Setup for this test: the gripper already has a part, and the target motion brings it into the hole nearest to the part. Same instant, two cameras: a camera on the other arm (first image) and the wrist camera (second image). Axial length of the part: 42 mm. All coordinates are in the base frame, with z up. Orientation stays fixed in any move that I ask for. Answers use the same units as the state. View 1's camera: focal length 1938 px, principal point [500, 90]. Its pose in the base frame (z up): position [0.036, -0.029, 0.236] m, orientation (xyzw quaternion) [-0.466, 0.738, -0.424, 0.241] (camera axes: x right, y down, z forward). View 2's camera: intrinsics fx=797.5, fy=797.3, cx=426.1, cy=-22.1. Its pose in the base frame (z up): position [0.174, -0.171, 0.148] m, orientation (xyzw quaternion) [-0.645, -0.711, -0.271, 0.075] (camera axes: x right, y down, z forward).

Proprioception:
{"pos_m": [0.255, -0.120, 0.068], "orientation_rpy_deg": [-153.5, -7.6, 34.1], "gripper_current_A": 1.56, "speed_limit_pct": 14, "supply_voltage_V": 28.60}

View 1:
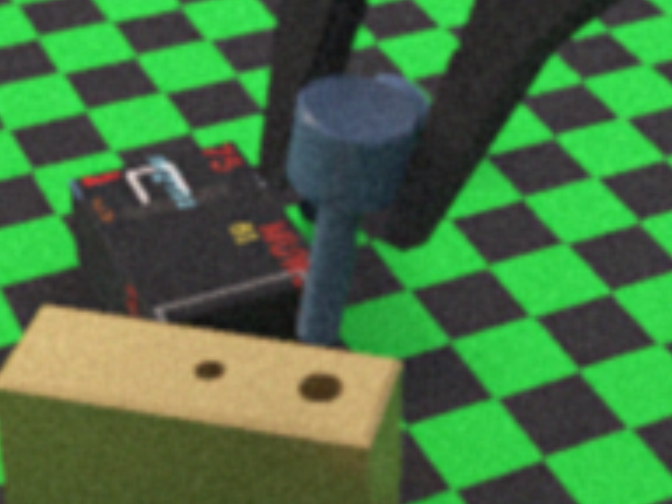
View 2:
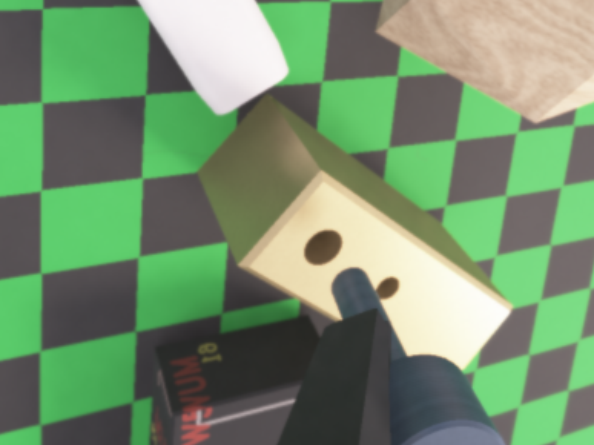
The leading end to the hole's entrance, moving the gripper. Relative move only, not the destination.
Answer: [0.000, 0.000, -0.011]

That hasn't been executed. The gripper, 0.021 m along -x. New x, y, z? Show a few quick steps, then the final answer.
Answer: Now at [0.255, -0.120, 0.068]
Move by [-0.021, 0.000, 0.000]
x: 0.255 - 0.021 = 0.234
y: -0.120 + 0.000 = -0.120
z: 0.068 + 0.000 = 0.068
Answer: [0.234, -0.120, 0.068]
